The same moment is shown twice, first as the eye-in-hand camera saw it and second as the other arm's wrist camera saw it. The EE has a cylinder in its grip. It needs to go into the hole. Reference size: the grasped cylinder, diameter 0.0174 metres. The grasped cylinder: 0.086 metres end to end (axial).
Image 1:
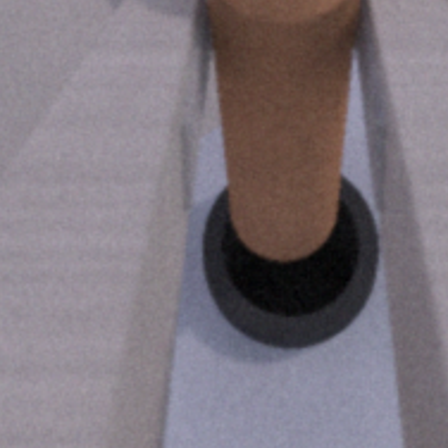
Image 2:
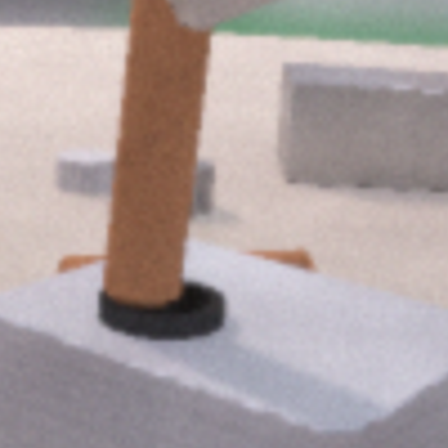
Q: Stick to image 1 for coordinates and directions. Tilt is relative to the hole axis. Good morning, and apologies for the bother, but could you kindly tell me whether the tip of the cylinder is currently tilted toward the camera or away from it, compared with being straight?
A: Away
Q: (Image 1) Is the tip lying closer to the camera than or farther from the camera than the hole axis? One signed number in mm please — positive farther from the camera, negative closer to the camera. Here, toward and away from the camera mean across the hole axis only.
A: 5
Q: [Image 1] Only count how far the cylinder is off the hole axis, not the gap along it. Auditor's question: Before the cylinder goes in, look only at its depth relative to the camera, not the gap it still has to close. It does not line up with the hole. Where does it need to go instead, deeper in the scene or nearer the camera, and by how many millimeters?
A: Nearer the camera, 5 mm
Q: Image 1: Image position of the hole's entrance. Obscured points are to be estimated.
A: [290, 243]
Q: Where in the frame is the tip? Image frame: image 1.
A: [283, 208]
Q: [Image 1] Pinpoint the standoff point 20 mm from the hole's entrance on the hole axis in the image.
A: [292, 192]
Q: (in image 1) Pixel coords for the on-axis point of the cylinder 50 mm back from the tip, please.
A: [283, 80]
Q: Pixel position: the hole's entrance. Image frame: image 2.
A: [162, 296]
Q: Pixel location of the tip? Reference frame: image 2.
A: [140, 297]
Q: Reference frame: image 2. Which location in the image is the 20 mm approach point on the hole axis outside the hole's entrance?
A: [166, 210]
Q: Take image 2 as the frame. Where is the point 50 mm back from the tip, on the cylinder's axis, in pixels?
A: [165, 74]
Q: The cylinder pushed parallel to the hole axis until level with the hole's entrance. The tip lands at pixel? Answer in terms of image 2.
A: [140, 299]
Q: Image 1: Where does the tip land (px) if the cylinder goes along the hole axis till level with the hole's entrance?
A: [283, 210]
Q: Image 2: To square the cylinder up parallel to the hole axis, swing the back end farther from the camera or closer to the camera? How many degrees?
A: closer, 1°
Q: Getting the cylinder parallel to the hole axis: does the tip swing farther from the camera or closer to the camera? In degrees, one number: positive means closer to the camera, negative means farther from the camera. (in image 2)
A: -1
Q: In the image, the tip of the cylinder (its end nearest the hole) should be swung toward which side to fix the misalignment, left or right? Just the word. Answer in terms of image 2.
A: right
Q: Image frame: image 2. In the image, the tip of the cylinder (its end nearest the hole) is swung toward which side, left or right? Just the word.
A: left
